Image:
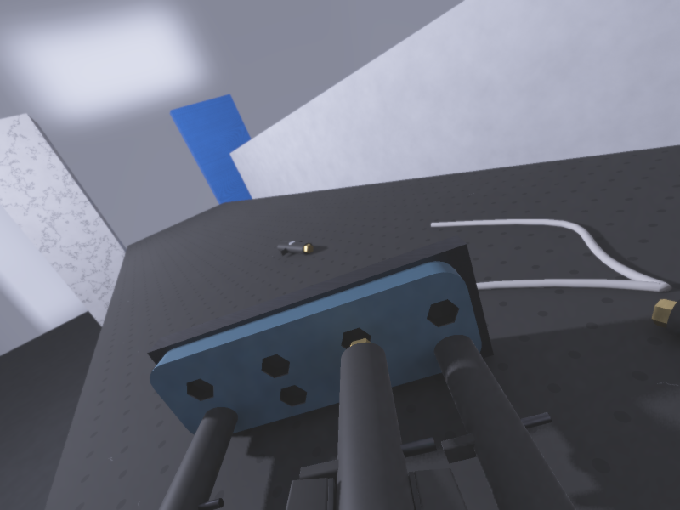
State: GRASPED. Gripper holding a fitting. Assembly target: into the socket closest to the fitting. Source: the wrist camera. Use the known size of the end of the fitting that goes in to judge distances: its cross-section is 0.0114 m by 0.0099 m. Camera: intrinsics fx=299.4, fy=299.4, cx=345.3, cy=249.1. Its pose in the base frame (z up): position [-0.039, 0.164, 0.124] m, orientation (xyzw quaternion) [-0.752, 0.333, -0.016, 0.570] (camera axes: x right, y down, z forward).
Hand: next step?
Swing the fitting's rear end 4 deg further from the camera, pivoting on its leading end. Roll it 3 deg anticlockwise, as seen from its rear end. Move the fitting 2.2 mm to the left and 3.8 mm further from the camera. Then guide it straight in.

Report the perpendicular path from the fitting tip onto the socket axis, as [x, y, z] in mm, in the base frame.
[-2.7, 1.7, -3.0]

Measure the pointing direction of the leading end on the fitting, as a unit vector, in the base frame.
[0.54, 0.84, -0.07]

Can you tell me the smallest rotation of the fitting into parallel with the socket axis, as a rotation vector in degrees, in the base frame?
[3, -2, 0]

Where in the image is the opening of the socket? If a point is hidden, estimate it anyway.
(356, 341)

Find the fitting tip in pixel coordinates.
(362, 349)

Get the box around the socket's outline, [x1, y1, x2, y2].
[342, 328, 370, 352]

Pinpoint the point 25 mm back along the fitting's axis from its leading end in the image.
(366, 400)

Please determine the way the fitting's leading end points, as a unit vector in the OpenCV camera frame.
[0.01, -0.30, 0.95]

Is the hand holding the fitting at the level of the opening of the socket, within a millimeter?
No

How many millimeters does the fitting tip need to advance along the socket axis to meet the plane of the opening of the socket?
9.8 mm

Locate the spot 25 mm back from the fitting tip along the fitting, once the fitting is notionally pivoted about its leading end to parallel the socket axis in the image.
(367, 404)

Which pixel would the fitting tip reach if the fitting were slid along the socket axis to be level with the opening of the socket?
(360, 333)
